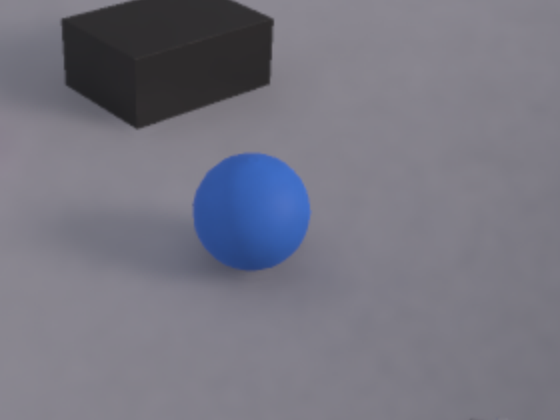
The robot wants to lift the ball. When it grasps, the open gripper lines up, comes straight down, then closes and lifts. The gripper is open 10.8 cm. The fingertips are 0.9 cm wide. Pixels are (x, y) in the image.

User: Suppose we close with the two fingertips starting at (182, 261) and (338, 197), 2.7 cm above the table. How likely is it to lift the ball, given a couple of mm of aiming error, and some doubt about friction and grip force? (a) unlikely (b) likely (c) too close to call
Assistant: b
